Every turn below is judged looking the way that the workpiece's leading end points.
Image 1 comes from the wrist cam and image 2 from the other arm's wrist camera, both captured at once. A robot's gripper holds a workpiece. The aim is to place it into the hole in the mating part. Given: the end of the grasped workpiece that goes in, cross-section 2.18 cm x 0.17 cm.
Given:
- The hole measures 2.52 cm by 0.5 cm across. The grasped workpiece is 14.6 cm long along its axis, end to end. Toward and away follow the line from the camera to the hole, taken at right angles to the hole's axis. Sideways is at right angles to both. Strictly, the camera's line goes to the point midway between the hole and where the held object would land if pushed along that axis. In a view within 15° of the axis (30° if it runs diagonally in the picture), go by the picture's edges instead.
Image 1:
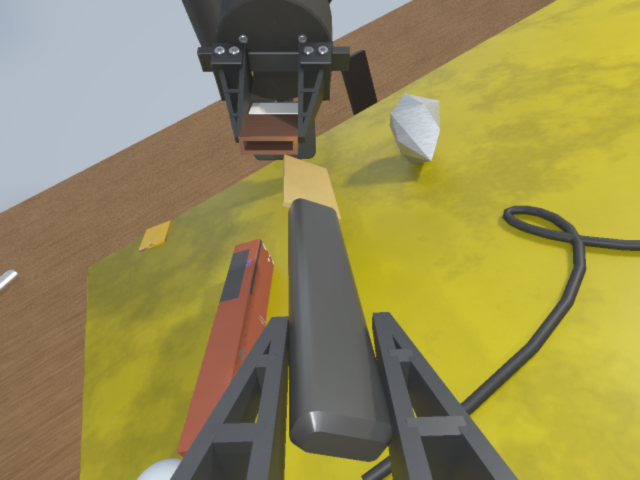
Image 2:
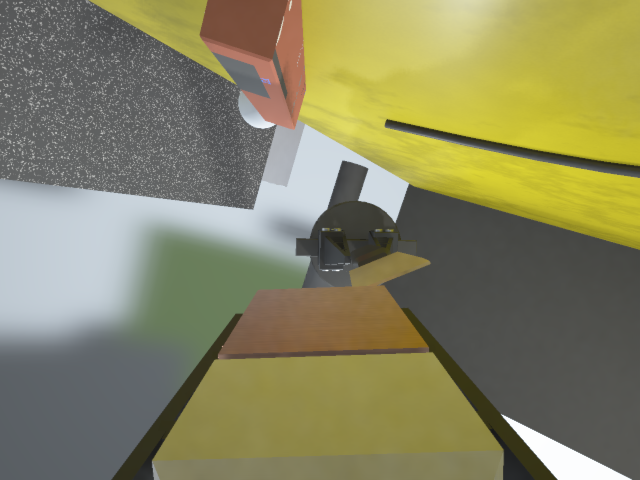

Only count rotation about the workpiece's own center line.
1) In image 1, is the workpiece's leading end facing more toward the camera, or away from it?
Away

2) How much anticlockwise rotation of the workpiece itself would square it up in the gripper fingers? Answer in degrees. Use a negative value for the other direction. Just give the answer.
23
